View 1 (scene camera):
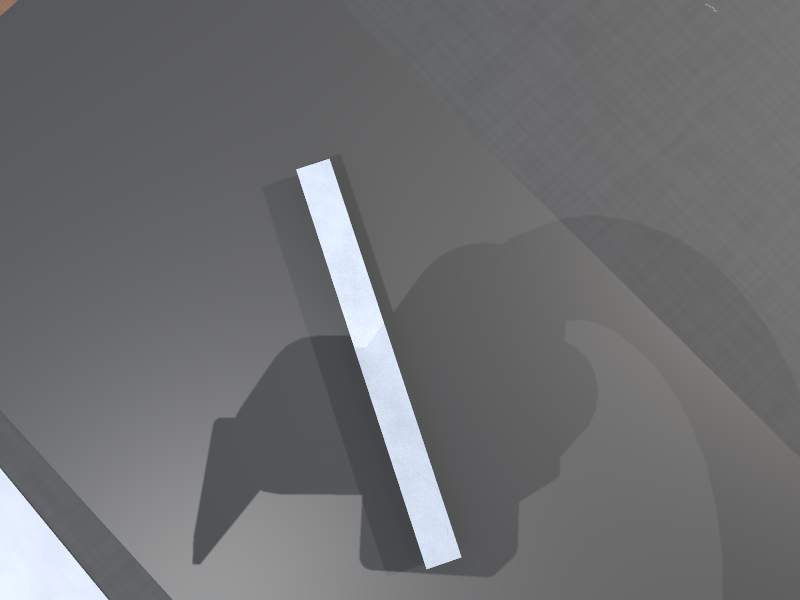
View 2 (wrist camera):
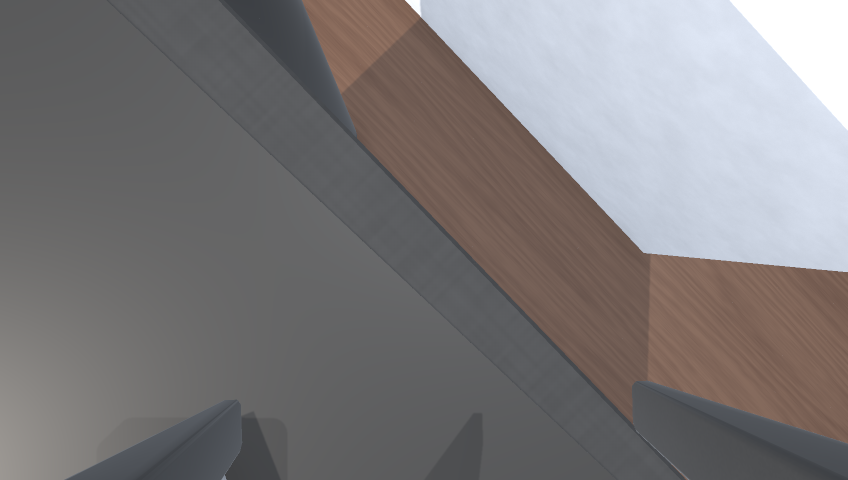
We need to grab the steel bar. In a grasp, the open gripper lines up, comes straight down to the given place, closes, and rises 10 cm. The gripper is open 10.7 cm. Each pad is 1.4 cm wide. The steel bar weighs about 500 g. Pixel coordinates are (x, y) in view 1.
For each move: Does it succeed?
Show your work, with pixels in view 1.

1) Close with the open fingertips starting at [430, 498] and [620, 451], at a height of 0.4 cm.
Way in: a finger hits the steel bar at [424, 494].
Answer: No.
